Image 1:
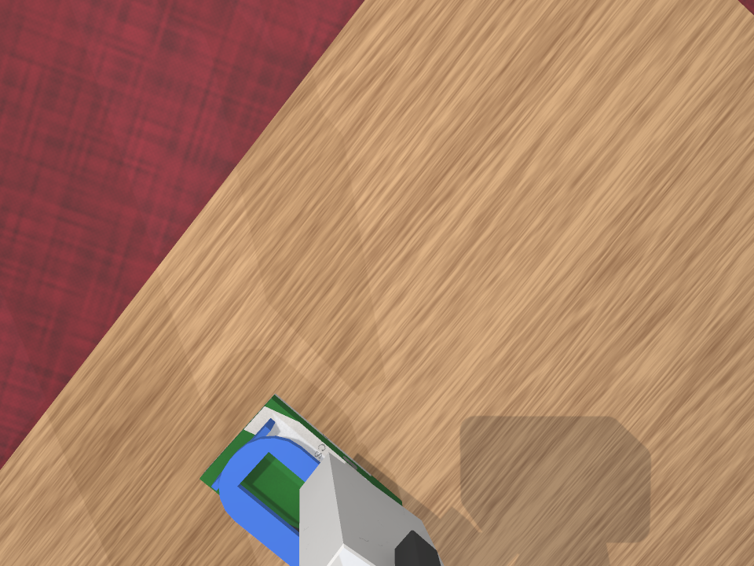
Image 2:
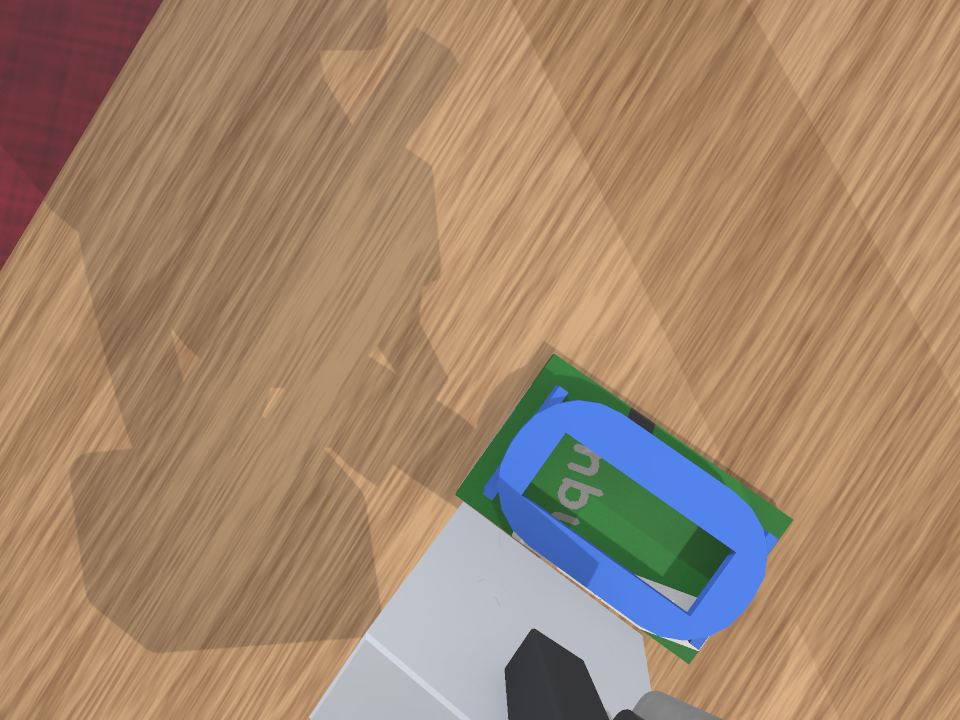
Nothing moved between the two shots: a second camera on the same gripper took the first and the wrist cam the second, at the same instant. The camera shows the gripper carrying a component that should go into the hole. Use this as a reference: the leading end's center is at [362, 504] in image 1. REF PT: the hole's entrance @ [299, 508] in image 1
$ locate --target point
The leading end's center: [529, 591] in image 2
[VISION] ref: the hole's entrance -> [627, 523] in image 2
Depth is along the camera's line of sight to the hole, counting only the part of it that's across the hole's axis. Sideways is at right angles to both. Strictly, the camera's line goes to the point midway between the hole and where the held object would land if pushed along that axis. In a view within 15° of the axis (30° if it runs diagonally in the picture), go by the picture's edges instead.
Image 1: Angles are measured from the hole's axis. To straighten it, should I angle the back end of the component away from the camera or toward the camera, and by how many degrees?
Away from the camera, 5 degrees
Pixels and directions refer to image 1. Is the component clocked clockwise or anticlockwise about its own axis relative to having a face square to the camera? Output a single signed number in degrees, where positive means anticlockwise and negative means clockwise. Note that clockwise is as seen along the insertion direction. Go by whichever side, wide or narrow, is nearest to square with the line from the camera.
+35
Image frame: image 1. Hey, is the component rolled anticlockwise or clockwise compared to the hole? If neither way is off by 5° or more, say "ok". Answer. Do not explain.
ok
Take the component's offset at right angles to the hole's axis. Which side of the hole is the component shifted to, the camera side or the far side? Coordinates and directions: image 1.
The camera side, 13.8 mm.
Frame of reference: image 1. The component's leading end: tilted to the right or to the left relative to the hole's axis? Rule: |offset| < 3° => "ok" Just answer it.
Left
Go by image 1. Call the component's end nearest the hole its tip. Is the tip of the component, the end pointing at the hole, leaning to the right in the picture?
No
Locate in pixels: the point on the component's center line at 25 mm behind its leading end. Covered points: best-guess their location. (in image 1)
[375, 550]
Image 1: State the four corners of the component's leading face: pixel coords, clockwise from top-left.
[328, 453], [419, 520], [395, 553], [301, 488]
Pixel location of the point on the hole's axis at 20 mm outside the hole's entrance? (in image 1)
[290, 544]
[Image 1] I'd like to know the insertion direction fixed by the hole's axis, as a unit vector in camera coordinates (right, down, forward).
[-0.03, -0.07, 1.00]
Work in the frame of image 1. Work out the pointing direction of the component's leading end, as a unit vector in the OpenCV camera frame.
[-0.21, -0.01, 0.98]
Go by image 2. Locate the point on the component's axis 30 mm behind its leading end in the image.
[507, 685]
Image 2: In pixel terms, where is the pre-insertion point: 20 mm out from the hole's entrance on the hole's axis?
[650, 554]
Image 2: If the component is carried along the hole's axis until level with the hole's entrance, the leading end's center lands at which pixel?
[527, 570]
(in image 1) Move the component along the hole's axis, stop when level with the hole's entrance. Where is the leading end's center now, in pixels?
[363, 485]
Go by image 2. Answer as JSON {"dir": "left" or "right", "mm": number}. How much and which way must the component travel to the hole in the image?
{"dir": "right", "mm": 29.2}
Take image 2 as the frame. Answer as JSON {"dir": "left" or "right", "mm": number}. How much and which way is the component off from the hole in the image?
{"dir": "left", "mm": 29.2}
